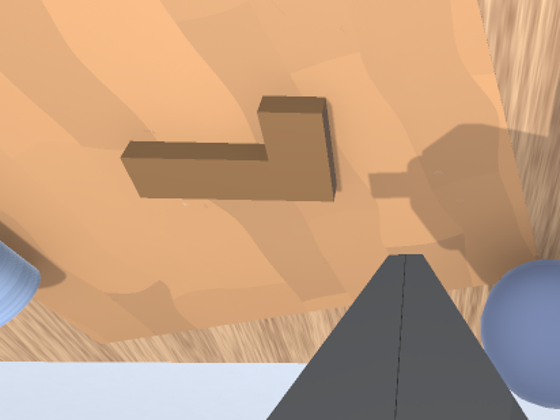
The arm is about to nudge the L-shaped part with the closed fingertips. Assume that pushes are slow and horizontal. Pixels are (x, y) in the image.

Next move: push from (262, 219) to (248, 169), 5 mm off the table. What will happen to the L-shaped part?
It slides along with almost no turn.
